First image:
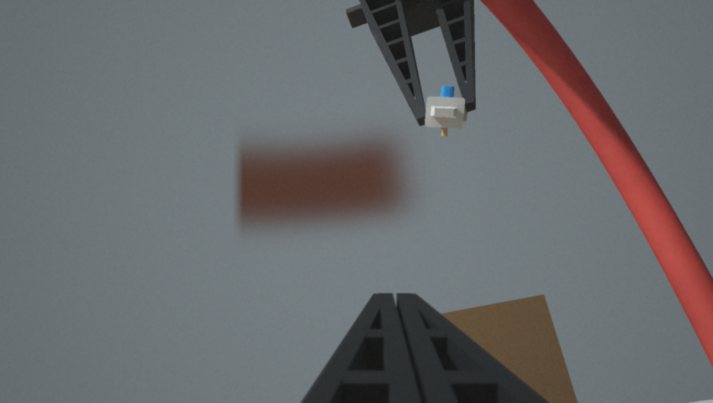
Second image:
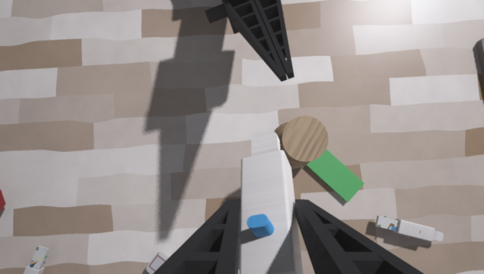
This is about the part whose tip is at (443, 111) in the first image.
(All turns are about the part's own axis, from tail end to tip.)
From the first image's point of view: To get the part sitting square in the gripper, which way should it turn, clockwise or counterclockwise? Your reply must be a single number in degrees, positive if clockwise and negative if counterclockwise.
-20
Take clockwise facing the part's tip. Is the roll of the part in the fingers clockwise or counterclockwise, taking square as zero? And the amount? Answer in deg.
20° clockwise
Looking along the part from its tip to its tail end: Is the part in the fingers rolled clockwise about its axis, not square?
Yes
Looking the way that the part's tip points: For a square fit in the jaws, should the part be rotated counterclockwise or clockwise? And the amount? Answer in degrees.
20° clockwise
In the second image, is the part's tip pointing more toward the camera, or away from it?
Away
